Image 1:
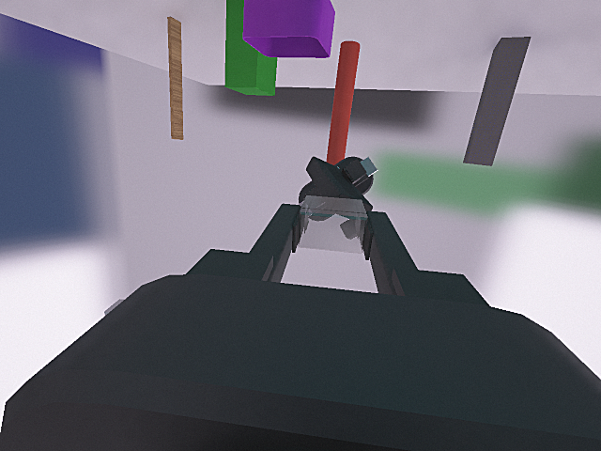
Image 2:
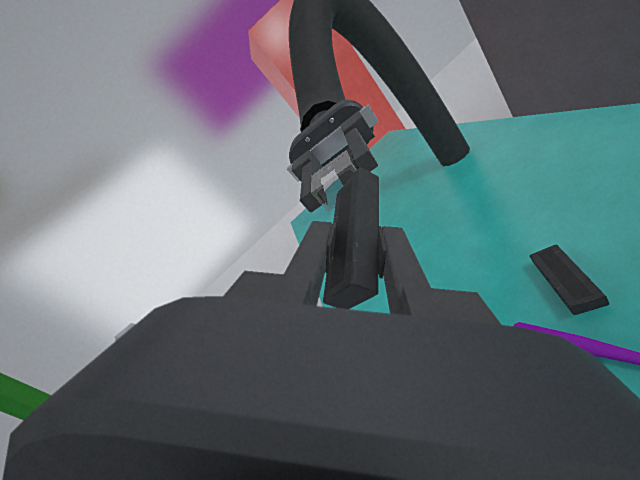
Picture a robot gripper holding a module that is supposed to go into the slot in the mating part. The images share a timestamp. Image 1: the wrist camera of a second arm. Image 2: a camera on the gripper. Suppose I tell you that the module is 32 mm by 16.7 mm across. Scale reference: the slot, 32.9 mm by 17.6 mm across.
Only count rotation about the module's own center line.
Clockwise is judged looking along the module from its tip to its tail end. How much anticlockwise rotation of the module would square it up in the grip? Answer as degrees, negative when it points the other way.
-29.7
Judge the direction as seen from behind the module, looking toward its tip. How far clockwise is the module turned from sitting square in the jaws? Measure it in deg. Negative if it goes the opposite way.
29.7
